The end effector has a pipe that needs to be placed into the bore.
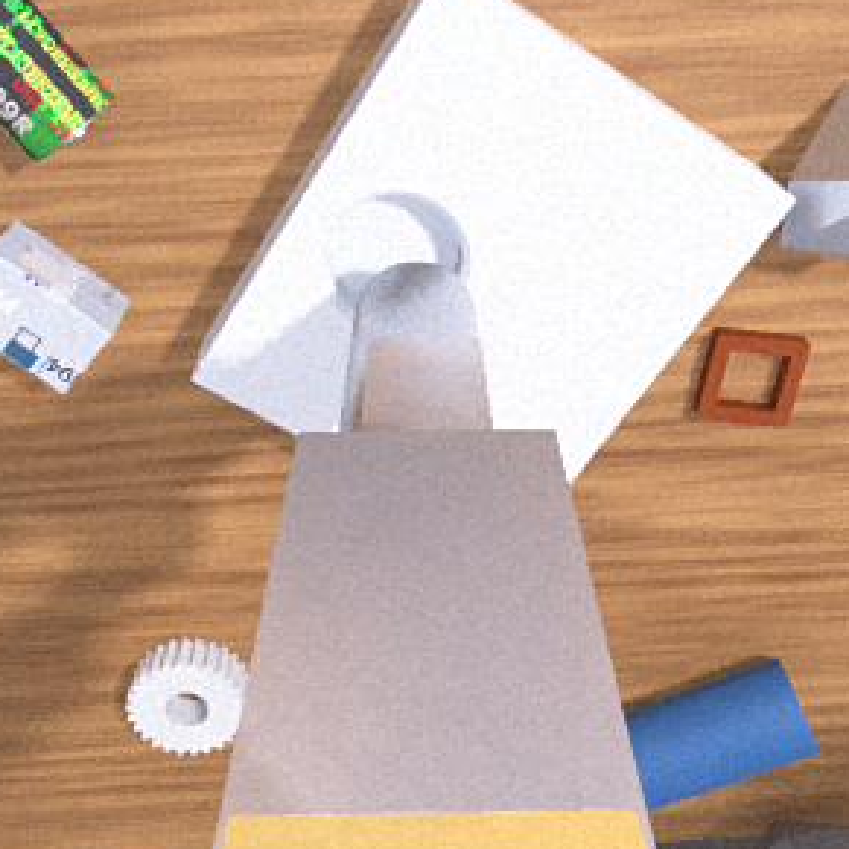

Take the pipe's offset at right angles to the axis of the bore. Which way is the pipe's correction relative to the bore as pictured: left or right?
Left
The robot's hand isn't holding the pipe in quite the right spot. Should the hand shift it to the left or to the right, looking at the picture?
It should shift it to the left.
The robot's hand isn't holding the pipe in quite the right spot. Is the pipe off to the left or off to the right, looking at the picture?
It's off to the right.
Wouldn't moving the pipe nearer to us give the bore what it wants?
Yes
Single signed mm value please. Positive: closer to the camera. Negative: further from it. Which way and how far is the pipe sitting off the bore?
-9
